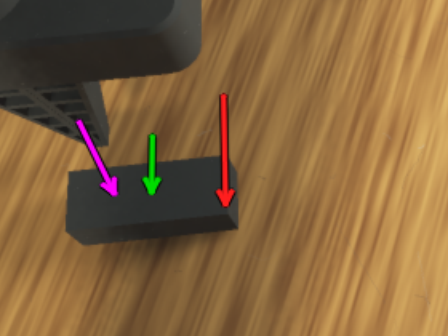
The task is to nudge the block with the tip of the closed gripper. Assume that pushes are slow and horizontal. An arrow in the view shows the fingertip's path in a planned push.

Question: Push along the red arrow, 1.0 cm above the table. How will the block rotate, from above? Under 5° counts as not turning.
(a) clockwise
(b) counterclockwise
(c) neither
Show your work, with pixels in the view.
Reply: The push goes from [223, 96] to [225, 204].
In the view, it goes mostly down.
The center of mass is at [154, 200].
The push's line passes right of the center of mass.
Pushing down, right of the center of mass, turns it clockwise.
Answer: a
